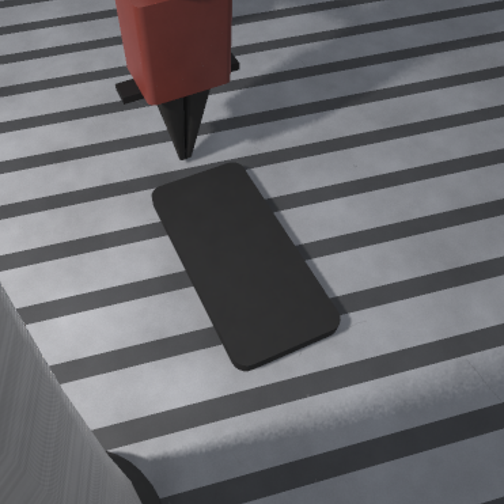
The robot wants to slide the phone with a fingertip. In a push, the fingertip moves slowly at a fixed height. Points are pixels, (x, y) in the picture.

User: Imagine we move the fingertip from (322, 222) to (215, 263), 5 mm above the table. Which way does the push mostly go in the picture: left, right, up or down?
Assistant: left

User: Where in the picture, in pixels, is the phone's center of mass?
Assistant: (238, 255)

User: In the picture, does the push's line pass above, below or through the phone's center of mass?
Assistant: Through it

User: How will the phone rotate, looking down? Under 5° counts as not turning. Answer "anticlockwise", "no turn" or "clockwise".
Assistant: no turn
